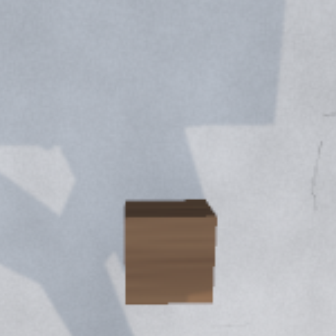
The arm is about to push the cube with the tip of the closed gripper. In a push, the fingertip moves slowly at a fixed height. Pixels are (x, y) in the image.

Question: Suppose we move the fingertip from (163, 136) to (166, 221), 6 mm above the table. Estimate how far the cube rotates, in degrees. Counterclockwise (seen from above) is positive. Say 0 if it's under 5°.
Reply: 0
